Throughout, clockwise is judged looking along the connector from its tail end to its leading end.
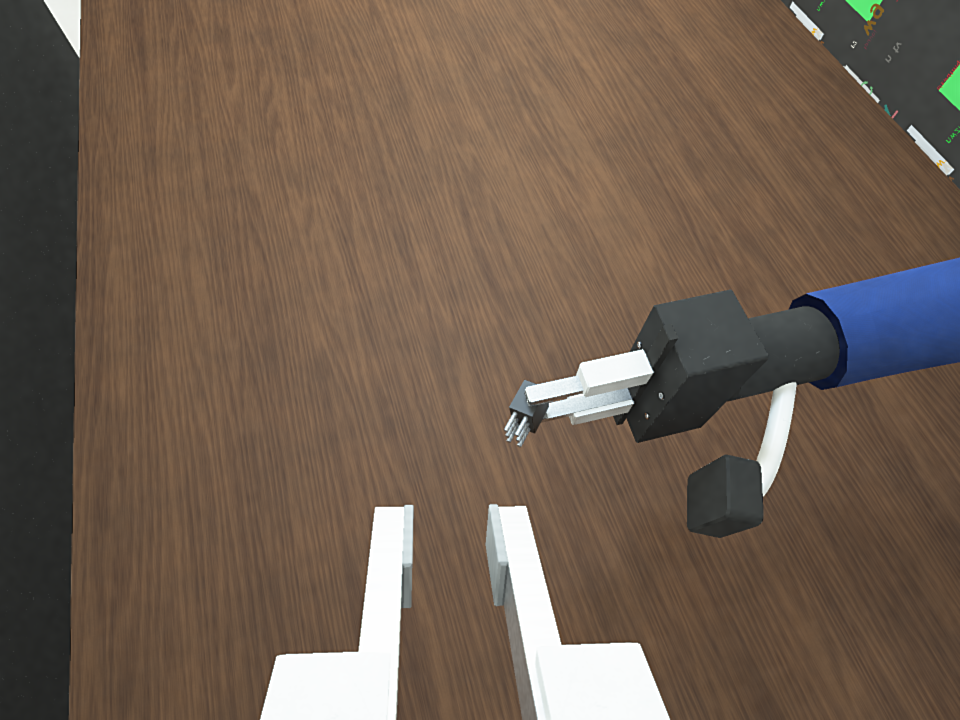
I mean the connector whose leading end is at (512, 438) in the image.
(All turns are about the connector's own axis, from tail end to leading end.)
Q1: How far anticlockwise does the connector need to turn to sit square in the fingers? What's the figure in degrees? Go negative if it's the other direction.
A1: +12

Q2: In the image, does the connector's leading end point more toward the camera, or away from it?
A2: toward

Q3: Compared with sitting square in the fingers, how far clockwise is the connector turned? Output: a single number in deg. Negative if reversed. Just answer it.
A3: +12
